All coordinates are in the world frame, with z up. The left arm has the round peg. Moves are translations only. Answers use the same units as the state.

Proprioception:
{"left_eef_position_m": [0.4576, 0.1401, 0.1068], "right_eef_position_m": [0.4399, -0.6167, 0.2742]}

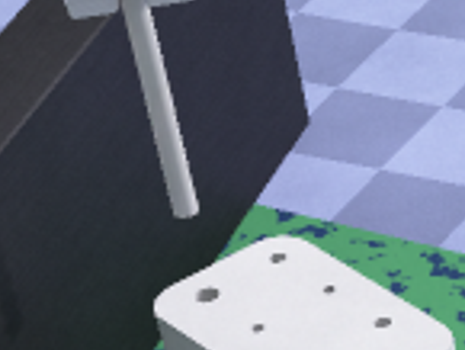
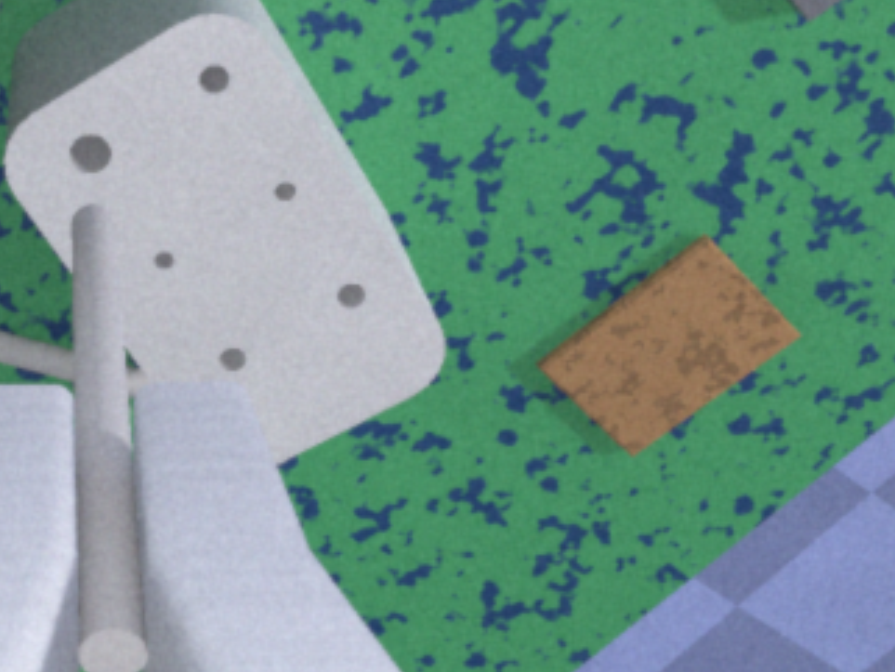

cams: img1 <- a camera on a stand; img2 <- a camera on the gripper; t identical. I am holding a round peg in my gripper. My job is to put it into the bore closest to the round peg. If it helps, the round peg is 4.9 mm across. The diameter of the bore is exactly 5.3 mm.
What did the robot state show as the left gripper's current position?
[0.4576, 0.1401, 0.1068]

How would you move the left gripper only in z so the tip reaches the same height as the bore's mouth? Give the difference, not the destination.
[0.0000, 0.0000, -0.0204]

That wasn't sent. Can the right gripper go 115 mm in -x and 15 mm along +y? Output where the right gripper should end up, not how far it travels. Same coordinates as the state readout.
[0.3249, -0.6017, 0.2742]
